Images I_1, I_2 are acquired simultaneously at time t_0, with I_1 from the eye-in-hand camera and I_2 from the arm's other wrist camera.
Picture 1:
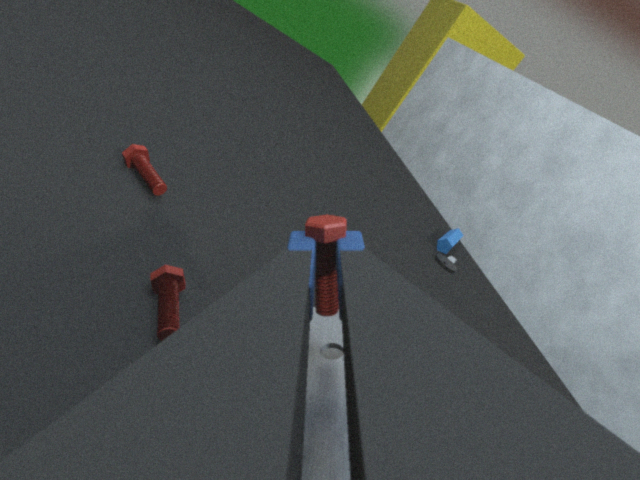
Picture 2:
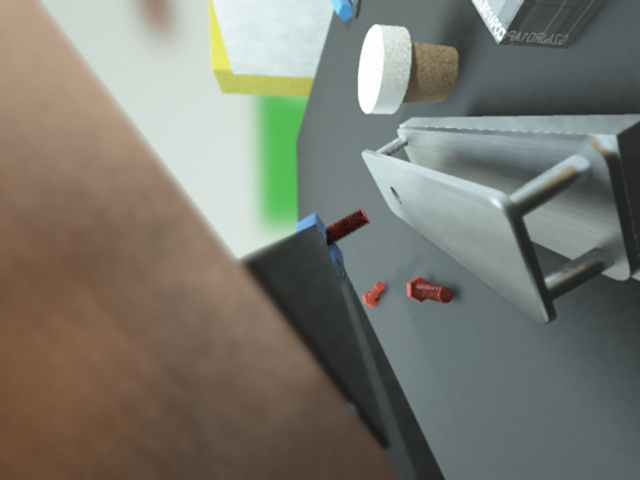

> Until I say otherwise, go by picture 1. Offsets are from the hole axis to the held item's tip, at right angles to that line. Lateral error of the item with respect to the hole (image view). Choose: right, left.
Left
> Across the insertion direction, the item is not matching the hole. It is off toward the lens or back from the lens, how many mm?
Back from the lens, 4 mm.
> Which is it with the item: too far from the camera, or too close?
Too far from the camera, 4 mm.
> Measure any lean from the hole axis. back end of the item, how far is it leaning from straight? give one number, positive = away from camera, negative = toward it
+9°
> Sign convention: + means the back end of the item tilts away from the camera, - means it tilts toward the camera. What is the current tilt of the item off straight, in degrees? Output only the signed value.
+9
